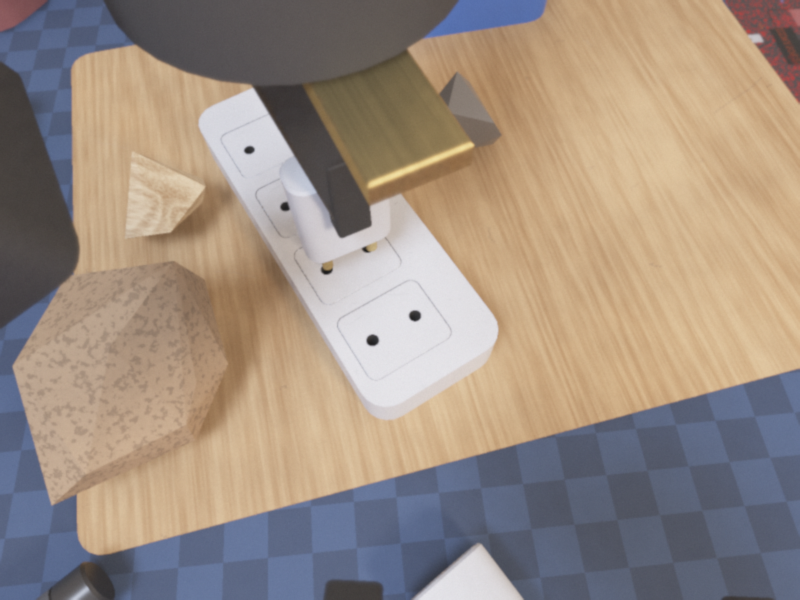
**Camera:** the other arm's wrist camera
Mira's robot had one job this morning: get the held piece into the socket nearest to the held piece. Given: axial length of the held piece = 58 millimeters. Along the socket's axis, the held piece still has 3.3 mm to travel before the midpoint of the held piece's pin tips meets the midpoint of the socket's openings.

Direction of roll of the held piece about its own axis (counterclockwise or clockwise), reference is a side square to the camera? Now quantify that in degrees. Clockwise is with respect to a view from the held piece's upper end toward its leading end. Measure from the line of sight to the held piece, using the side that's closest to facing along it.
15 degrees counterclockwise
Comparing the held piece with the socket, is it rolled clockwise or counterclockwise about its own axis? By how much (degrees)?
6 degrees clockwise
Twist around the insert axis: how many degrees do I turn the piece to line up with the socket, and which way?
6°, counterclockwise
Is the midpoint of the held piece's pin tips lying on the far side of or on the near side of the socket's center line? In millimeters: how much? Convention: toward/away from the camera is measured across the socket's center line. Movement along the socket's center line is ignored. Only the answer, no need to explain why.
1.3 mm to the near side
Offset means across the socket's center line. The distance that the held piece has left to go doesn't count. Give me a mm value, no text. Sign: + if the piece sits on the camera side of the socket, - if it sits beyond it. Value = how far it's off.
1.3
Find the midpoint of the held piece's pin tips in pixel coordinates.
(350, 256)
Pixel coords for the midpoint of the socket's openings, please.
(347, 258)
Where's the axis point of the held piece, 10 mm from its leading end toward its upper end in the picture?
(347, 243)
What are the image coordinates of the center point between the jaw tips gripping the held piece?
(336, 194)
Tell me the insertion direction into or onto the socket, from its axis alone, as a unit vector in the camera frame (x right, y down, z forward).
[0.01, 0.43, 0.90]
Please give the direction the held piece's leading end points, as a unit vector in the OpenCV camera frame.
[0.01, 0.43, 0.90]
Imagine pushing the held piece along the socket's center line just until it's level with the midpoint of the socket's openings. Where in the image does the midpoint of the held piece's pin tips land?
(350, 260)
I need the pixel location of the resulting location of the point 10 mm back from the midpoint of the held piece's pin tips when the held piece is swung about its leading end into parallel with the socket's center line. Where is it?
(347, 243)
